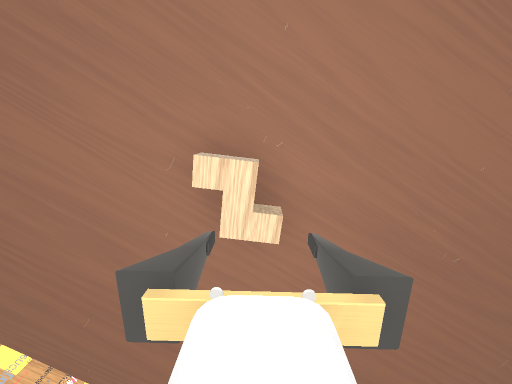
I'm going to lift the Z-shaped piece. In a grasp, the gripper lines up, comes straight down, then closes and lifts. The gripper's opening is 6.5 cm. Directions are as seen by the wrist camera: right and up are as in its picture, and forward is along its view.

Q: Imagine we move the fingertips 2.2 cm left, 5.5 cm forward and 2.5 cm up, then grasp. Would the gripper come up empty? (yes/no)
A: no
